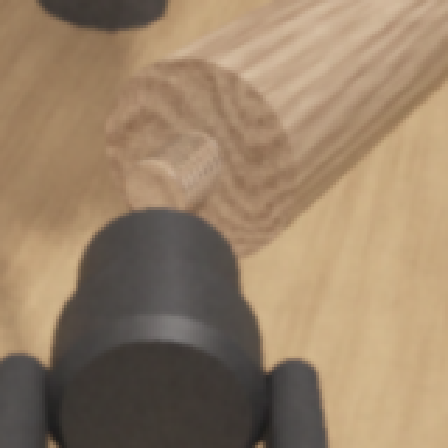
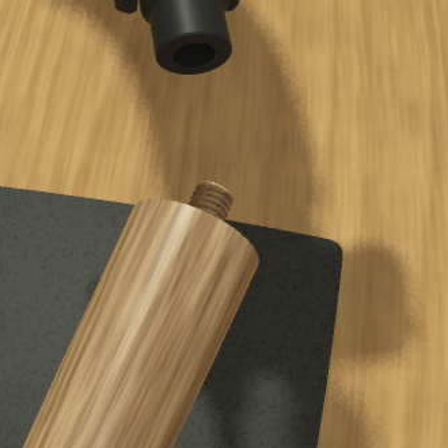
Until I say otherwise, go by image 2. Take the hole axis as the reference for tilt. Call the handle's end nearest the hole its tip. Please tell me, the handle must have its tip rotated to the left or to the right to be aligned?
To the left.

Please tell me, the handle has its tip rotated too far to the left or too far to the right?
Too far to the right.

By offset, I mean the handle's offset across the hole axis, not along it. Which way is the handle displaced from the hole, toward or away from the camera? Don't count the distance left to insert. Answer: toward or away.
away
